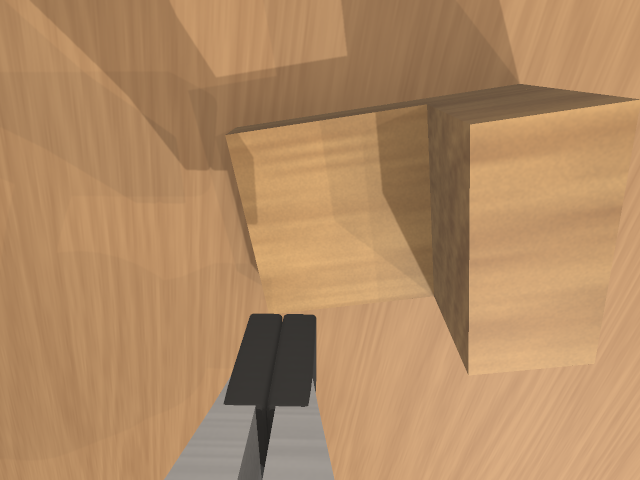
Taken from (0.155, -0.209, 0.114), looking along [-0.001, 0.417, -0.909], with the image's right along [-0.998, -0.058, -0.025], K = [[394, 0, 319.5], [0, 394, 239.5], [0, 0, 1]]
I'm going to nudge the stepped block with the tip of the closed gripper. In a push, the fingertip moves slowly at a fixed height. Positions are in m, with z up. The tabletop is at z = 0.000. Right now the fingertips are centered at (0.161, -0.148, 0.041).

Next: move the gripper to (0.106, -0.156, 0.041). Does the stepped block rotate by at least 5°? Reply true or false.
true

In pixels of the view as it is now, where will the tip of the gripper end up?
(529, 330)

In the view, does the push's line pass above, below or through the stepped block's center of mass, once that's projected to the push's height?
Below it

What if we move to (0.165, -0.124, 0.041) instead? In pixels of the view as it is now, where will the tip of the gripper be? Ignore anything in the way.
(268, 417)

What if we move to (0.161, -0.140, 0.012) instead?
(294, 303)
